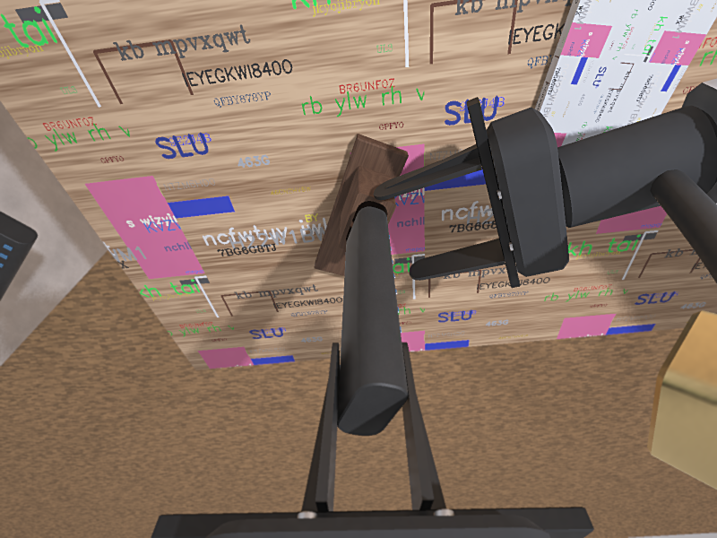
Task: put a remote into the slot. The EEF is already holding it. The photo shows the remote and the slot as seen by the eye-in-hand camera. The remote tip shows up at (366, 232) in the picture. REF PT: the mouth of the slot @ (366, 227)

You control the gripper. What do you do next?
It's lined up and straight, so guide it straight in.
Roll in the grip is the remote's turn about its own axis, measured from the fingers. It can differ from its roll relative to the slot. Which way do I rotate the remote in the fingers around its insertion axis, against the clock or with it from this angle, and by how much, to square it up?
Against the clock, 19°
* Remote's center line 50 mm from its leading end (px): (367, 283)
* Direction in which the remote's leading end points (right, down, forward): [-0.02, -0.64, 0.77]
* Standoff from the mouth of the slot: 0.0064 m
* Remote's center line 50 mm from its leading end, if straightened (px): (368, 283)
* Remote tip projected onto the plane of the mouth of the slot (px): (365, 226)
